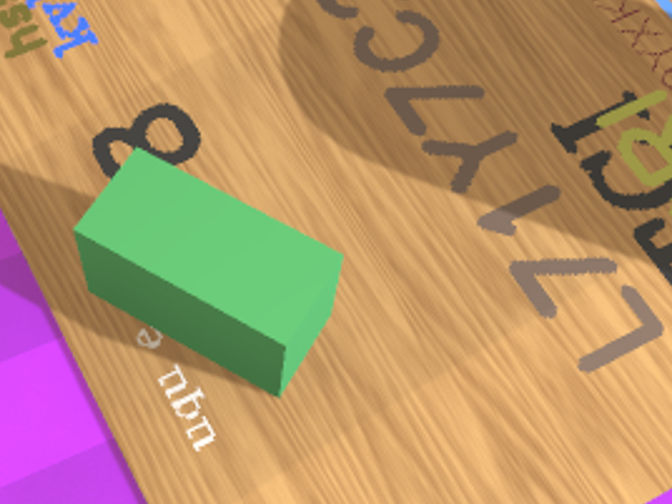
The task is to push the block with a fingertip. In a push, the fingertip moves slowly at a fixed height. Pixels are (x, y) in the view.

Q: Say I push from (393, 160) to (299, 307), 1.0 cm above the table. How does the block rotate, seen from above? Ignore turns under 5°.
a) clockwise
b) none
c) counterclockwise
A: a
